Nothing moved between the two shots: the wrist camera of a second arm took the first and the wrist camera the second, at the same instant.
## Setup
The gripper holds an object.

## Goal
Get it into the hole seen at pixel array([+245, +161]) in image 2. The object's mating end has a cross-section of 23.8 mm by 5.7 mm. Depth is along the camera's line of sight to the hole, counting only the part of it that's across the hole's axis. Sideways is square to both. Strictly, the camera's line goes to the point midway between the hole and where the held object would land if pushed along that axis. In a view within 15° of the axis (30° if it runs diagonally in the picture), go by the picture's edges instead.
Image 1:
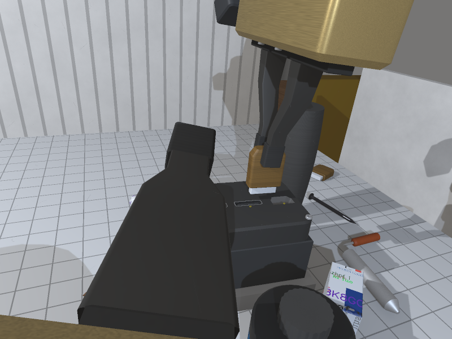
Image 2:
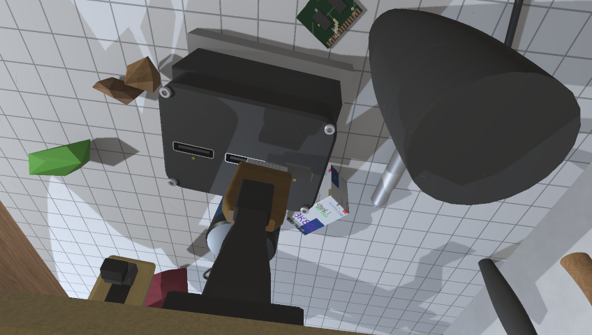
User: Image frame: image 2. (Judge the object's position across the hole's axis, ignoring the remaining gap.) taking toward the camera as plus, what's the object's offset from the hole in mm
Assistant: +7 mm
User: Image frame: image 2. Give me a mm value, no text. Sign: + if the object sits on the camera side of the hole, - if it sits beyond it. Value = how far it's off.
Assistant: 7
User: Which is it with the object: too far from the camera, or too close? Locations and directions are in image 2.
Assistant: Too close to the camera, 7 mm.
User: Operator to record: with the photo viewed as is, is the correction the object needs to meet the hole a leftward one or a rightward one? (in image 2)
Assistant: Leftward
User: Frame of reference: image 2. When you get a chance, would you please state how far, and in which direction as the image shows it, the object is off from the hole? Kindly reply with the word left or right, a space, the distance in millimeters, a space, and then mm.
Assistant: right 13 mm
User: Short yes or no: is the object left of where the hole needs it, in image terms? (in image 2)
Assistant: No
